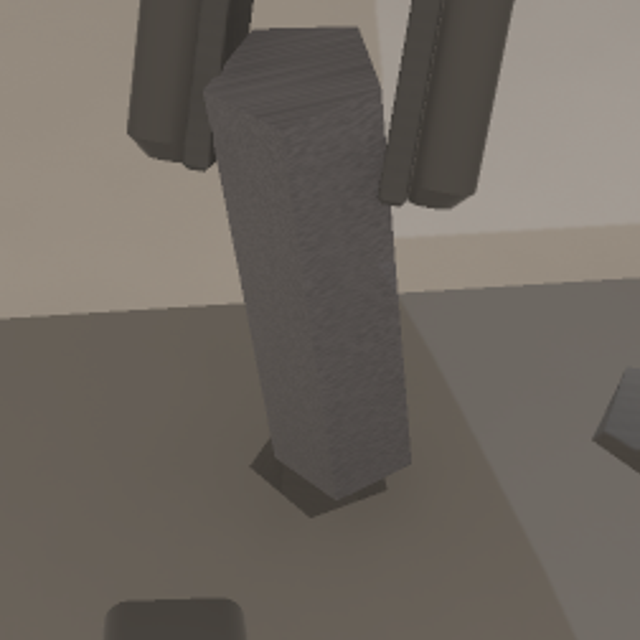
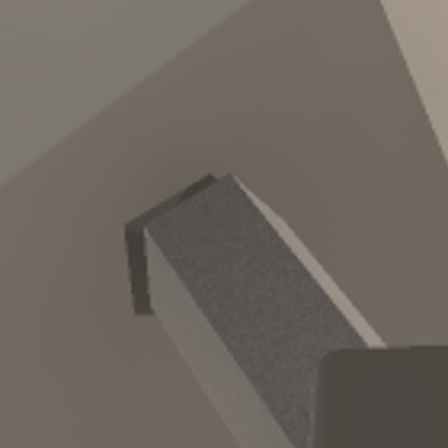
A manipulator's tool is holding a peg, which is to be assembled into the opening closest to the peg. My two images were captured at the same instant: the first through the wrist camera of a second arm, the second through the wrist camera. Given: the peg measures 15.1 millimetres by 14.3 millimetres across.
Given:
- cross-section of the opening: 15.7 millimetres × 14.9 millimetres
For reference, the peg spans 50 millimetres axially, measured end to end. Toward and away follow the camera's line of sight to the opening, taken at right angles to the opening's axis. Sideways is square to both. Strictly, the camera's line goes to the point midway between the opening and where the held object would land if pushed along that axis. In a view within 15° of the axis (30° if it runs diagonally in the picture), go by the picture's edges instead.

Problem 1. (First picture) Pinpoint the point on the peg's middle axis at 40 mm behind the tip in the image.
(307, 162)
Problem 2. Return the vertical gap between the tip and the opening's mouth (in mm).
4 mm
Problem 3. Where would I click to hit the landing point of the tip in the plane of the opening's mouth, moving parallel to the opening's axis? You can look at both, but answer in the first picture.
(341, 467)
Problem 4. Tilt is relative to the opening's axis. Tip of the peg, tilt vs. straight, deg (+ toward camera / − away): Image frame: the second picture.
10°
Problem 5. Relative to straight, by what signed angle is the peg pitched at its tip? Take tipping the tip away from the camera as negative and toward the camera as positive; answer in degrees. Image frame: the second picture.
+10°
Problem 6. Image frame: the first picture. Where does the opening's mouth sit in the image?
(321, 461)
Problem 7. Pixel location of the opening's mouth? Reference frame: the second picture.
(194, 252)
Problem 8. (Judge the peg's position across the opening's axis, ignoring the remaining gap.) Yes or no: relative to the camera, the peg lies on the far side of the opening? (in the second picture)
No
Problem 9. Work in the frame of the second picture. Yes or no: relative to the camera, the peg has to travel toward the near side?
No
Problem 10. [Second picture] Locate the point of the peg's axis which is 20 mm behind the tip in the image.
(298, 367)
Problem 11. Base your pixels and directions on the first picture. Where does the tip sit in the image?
(345, 443)
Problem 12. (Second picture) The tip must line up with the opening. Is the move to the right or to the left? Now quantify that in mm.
Left, 2 mm
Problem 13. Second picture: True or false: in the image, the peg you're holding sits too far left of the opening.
False
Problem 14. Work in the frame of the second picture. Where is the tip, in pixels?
(210, 245)
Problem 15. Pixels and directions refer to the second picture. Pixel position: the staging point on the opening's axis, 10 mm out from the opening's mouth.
(228, 294)
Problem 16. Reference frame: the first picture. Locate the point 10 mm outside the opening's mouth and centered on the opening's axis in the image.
(328, 402)
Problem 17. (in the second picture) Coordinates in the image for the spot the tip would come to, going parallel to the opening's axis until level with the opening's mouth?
(196, 229)
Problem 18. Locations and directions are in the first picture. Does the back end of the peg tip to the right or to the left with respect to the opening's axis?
Left
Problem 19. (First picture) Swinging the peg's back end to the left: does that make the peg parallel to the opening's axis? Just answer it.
No
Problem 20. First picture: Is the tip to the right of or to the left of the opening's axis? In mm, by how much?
Right, 2 mm
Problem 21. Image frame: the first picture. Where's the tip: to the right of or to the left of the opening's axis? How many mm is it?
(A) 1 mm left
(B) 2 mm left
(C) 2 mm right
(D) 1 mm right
C
